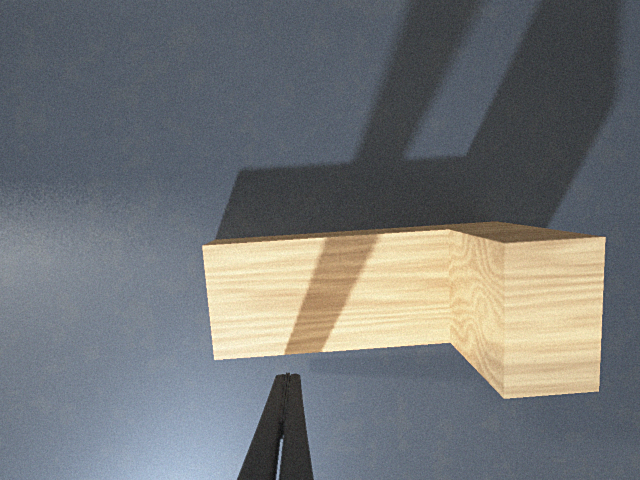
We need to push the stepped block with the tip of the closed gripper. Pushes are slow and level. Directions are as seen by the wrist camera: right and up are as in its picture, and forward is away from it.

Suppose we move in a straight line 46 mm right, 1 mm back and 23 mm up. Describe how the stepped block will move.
It slides along with almost no turn.

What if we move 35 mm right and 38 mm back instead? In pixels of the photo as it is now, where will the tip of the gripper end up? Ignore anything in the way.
(403, 434)
